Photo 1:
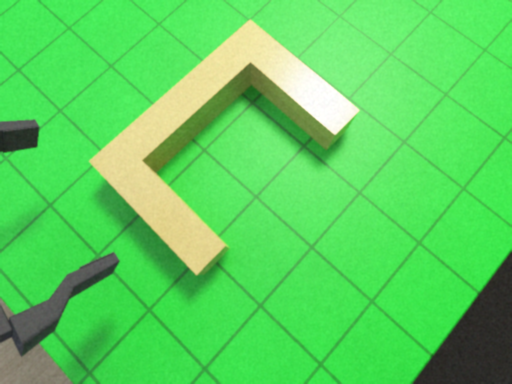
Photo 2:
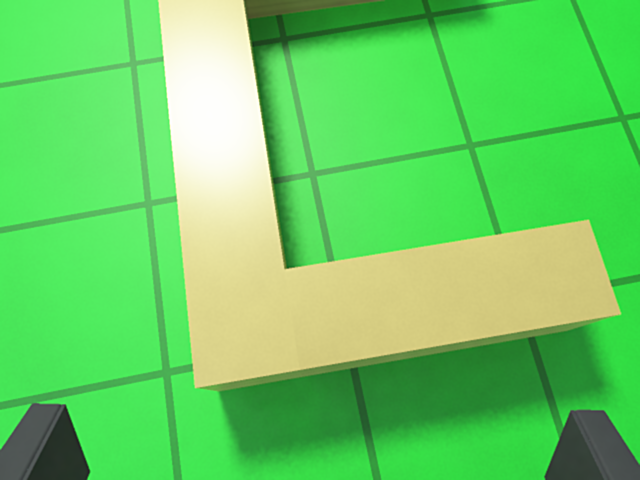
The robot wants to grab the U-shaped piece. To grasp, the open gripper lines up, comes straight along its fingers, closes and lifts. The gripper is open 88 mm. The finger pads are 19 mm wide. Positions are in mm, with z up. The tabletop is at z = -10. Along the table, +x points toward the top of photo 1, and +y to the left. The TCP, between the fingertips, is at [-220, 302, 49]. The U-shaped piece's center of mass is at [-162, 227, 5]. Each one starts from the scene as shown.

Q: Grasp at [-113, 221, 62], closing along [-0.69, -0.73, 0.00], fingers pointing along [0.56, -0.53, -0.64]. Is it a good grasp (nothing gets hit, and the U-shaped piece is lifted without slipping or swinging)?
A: No.

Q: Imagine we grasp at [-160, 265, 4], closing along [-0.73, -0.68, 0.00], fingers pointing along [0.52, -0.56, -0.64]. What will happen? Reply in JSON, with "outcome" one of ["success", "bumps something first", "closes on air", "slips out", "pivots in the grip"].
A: {"outcome": "bumps something first"}

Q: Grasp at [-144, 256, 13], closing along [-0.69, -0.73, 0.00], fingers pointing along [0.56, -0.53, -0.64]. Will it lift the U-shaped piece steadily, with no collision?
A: Yes.

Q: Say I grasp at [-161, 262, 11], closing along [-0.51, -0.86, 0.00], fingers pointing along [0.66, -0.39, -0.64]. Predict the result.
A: It's held firmly, and lifts cleanly.

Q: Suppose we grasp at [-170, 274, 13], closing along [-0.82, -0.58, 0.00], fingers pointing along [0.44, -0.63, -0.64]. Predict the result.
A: A finger hits the U-shaped piece on the way in.

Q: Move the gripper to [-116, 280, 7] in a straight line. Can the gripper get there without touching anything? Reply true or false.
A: false

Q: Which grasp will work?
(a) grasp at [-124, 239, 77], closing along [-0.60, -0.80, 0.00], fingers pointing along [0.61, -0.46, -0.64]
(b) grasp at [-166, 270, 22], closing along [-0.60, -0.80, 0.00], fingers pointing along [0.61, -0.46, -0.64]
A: (b)

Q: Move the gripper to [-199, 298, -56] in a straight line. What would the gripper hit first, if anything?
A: The table

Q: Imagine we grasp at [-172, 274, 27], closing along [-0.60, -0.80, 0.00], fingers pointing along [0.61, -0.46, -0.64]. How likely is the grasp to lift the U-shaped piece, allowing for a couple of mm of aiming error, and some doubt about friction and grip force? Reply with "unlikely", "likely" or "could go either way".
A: could go either way
